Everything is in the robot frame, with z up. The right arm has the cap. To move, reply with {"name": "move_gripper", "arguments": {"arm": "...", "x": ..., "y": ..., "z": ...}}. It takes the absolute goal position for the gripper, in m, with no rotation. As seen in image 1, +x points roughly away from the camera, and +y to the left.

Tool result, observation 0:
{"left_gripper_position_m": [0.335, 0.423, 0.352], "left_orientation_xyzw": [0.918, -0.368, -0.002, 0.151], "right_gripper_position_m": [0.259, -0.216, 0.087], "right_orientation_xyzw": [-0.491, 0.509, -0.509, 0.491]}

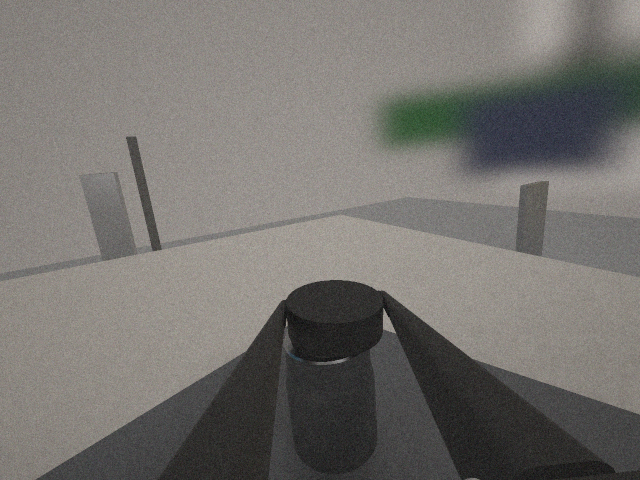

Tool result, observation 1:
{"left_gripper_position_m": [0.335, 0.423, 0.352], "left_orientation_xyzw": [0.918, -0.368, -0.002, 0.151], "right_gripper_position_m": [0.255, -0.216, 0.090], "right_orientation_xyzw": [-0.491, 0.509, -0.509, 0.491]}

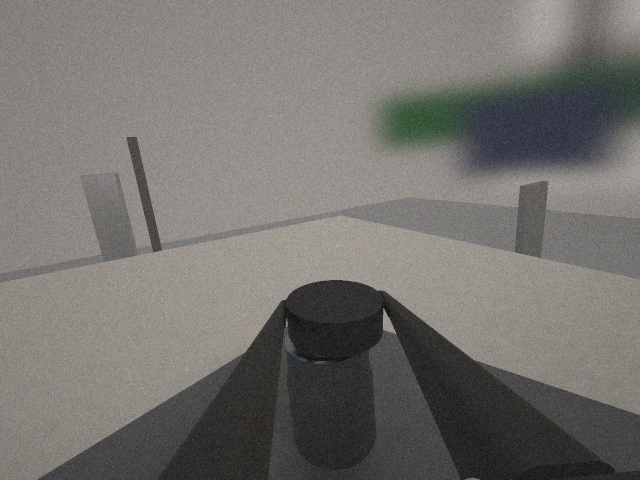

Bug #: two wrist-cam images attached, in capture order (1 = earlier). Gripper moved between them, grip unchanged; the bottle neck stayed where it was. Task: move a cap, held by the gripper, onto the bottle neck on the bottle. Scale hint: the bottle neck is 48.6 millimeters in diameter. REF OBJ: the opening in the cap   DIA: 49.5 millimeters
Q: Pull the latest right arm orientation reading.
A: [-0.491, 0.509, -0.509, 0.491]

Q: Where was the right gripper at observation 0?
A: [0.259, -0.216, 0.087]

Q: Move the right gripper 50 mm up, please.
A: {"name": "move_gripper", "arguments": {"arm": "right", "x": 0.255, "y": -0.216, "z": 0.140}}
